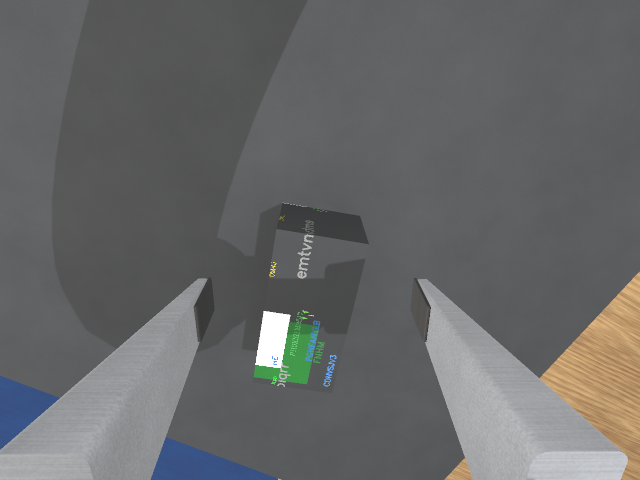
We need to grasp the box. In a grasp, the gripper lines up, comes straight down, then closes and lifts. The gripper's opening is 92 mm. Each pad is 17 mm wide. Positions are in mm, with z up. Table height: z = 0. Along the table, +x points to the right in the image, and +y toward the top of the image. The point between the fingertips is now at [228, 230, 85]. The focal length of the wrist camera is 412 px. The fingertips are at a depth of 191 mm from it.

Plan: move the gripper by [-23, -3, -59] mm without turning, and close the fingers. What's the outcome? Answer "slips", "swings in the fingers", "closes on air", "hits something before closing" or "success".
hits something before closing
